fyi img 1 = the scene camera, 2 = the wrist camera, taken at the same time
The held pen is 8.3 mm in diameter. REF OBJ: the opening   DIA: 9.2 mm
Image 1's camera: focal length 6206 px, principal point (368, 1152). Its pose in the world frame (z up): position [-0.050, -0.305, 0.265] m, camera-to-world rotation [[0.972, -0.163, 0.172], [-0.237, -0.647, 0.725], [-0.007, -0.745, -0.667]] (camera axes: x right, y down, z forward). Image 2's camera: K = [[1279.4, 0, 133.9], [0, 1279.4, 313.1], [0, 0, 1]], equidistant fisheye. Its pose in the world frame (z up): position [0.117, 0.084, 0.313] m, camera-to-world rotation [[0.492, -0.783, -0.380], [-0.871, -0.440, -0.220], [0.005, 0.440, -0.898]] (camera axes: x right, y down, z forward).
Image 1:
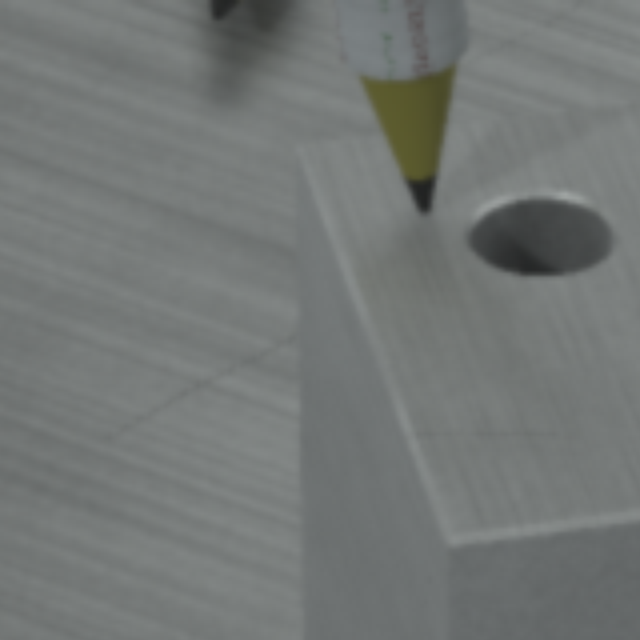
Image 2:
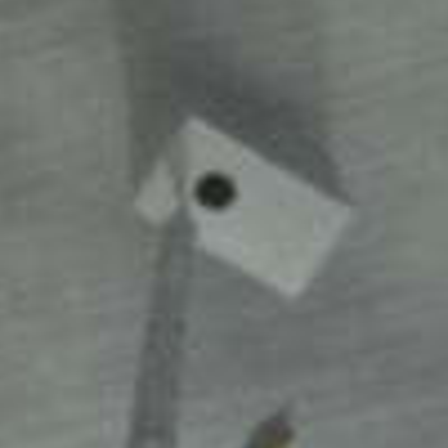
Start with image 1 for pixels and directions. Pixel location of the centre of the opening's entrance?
(542, 233)
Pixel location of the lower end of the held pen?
(424, 210)
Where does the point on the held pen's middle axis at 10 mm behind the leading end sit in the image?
(408, 73)
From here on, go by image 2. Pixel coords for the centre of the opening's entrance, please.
(214, 192)
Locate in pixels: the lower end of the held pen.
(183, 208)
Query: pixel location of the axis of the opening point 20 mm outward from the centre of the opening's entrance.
(220, 225)
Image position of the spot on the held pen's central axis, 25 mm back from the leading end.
(177, 257)
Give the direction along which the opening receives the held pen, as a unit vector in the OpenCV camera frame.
[-0.01, -0.44, 0.90]
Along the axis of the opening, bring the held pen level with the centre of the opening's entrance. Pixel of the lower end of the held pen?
(183, 207)
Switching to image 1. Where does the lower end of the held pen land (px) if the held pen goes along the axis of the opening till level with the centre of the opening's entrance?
(424, 212)
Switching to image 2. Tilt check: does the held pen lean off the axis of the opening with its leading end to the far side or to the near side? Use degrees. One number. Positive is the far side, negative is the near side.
-2.1
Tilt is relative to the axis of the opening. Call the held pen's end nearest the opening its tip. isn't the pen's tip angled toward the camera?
yes
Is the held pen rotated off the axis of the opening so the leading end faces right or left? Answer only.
right
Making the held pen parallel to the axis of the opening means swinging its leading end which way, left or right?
left
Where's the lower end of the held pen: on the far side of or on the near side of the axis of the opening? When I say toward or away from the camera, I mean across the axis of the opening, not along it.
far side
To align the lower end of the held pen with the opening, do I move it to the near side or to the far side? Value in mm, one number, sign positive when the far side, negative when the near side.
-2.7
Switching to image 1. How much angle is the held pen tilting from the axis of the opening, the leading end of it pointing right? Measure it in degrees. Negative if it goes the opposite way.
5.9
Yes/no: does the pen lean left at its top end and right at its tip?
yes
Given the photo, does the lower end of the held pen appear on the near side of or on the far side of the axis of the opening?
far side
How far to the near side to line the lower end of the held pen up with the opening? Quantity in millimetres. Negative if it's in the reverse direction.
2.3
